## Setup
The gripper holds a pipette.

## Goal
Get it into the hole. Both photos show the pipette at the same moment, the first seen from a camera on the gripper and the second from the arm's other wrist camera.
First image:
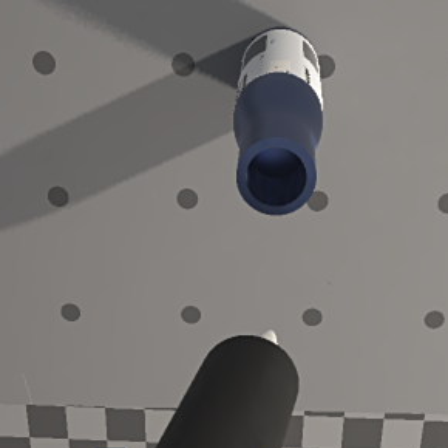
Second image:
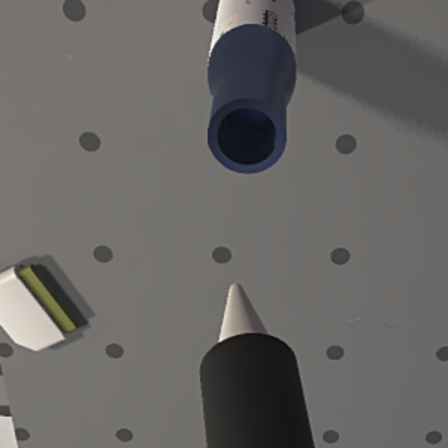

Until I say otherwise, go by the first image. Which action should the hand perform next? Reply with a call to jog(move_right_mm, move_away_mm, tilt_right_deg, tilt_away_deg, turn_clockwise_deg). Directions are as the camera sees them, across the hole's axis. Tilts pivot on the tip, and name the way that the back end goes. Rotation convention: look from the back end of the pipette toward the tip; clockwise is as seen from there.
jog(0.4, -2.7, 8, 8, 0)
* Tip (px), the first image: (268, 335)
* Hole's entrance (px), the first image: (276, 177)
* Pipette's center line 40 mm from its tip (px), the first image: (229, 429)
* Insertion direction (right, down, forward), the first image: [0.04, -0.55, 0.83]
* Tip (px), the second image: (236, 288)
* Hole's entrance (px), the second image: (247, 137)
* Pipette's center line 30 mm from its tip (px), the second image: (253, 403)
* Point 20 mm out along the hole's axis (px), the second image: (244, 170)
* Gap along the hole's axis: 78.0 mm
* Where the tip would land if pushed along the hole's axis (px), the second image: (248, 126)
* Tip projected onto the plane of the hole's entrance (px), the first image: (274, 187)
